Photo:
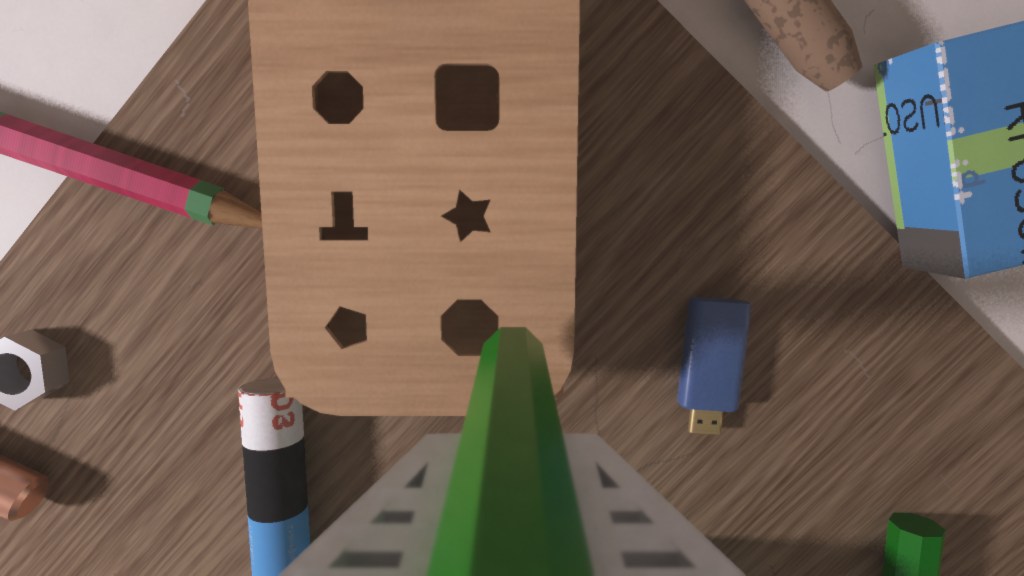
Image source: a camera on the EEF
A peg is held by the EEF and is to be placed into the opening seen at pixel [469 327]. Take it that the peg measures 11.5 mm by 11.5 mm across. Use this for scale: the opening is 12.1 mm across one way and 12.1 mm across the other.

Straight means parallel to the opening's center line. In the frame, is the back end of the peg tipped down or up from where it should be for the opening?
up

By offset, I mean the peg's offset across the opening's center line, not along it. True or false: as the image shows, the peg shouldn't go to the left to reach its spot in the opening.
False

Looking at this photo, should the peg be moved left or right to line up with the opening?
It should be moved left.

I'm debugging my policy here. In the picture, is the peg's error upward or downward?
Downward

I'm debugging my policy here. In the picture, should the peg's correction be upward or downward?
Upward
